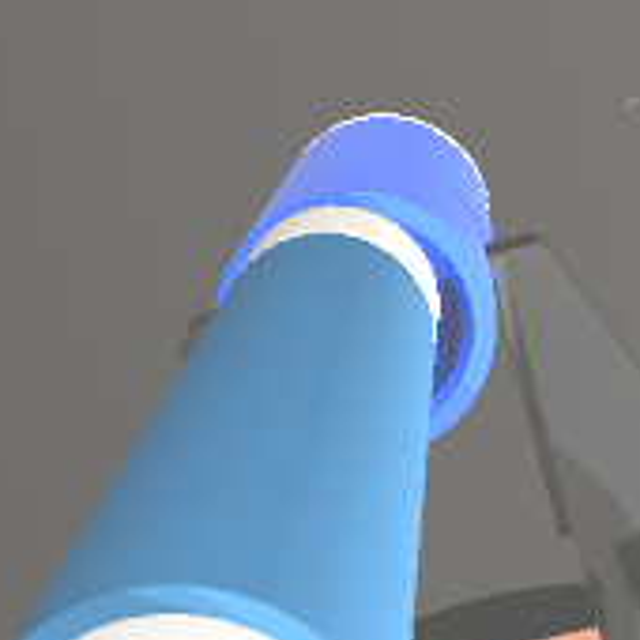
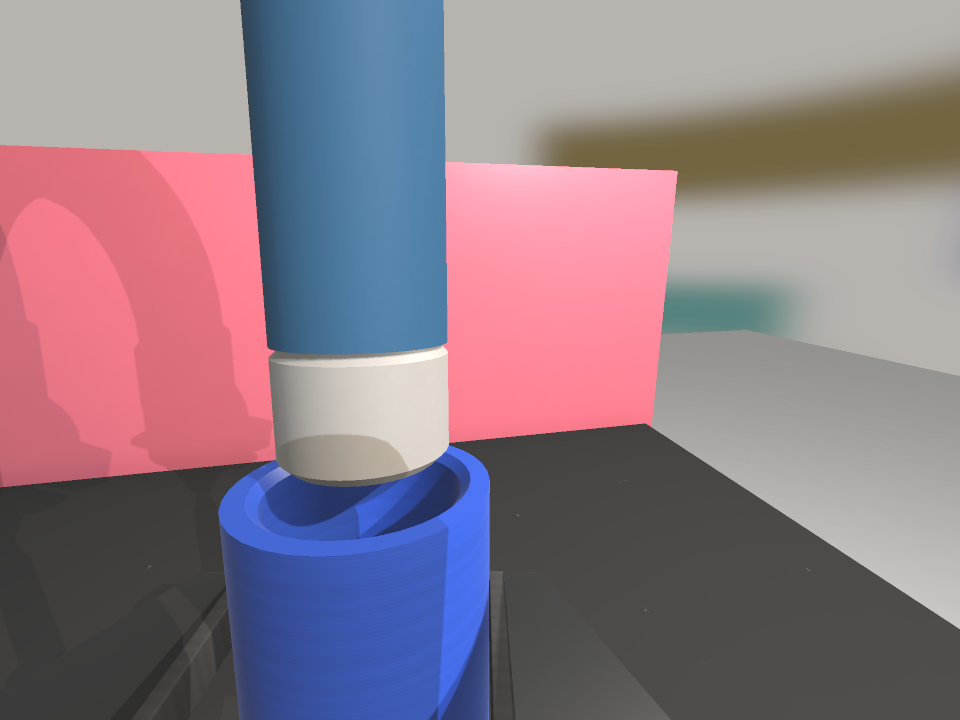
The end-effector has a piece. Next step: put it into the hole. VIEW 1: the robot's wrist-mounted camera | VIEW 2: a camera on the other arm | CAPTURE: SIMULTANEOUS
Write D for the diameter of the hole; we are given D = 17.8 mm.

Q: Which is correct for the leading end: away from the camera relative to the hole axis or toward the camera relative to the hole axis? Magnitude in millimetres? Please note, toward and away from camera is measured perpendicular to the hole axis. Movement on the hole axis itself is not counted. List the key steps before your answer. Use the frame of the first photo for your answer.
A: The first photo: leading end at (339, 301), hole at (355, 328)
The second photo: leading end at (367, 454), hole at (364, 480)
Let g be the gap along the axis, d the offset away from the first photo's camera, and s the offset to the right in the first photo
s ≈ -1.9 mm
In the first photo it looks -1.8 mm out along the axis: 0.27 g + 0.96 d + 0.03 s = -1.8
In the second photo it looks 2.4 mm out along the axis: 0.91 g - 0.27 d - 0.3 s = 2.4
Solving: g = 1.4 mm, d = -2.2 mm
So: Toward, 2.2 mm
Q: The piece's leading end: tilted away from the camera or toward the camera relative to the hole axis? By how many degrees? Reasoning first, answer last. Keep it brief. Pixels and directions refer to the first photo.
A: Leading end at (339, 301)
50 mm back along its center line: (261, 540)
If it were straight, that would be at (261, 540)
The difference has a component of 0.0 px toward the camera
At about 17.98 px/mm, that's 0.0 / 17.98 = 0.0 mm
Its back end leans asin(0.0 / 50) = 0° that way
So: 0°
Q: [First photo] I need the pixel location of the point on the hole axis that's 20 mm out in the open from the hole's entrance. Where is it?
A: (335, 403)
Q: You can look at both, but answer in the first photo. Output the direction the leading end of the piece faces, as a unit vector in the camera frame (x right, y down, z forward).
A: [-0.01, -0.27, 0.96]
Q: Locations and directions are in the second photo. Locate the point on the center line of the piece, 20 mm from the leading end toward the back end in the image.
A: (358, 246)
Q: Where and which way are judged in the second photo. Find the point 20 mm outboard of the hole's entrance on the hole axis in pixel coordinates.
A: (354, 258)
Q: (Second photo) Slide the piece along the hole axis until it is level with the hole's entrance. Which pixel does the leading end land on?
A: (367, 467)
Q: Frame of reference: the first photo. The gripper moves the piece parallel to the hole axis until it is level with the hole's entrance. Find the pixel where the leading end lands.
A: (340, 297)
